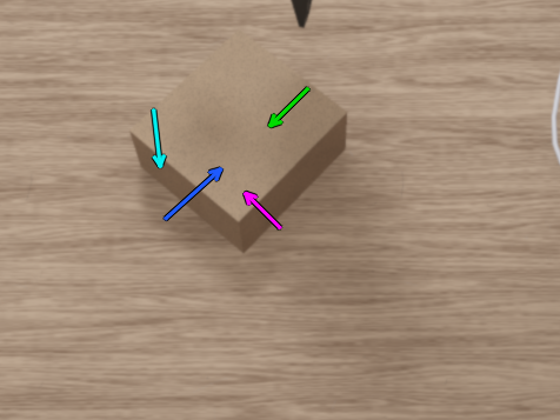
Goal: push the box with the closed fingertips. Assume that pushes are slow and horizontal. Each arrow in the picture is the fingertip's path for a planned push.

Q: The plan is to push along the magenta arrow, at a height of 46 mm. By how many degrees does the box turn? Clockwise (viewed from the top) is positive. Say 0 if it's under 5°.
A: 8
